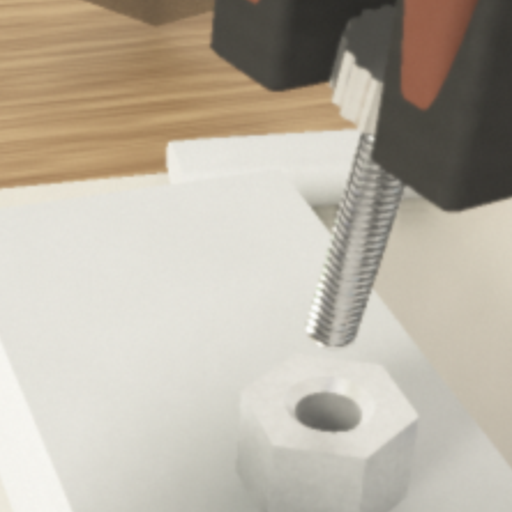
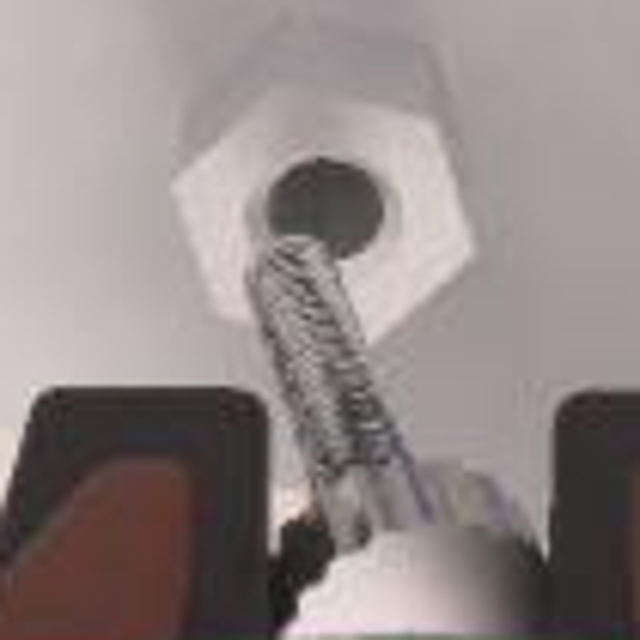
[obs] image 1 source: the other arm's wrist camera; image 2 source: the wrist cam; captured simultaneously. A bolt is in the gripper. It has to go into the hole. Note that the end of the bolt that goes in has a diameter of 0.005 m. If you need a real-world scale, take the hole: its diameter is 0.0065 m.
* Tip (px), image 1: (330, 332)
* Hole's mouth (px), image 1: (329, 403)
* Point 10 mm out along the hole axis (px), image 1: (338, 317)
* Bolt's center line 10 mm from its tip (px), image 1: (354, 254)
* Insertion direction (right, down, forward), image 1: [-0.05, 0.80, 0.60]
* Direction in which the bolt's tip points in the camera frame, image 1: [-0.17, 0.67, 0.72]
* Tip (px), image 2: (288, 274)
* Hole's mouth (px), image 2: (324, 220)
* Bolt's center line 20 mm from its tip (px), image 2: (365, 482)
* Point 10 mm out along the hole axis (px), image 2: (317, 311)
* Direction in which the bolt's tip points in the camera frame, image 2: [-0.24, -0.47, 0.85]
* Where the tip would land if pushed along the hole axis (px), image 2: (295, 211)
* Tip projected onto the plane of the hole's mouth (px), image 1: (324, 393)

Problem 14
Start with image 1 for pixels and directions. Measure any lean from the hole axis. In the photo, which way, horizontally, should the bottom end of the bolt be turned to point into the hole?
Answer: Right

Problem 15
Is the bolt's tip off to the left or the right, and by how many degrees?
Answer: The left, 8.2°

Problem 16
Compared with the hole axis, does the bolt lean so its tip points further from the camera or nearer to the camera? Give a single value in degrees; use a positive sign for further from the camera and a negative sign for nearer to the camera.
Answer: 9.6

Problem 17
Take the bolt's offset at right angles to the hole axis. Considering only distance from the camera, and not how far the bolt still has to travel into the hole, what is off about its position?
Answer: It is too far from the camera

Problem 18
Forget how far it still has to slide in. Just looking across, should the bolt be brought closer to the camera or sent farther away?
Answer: closer
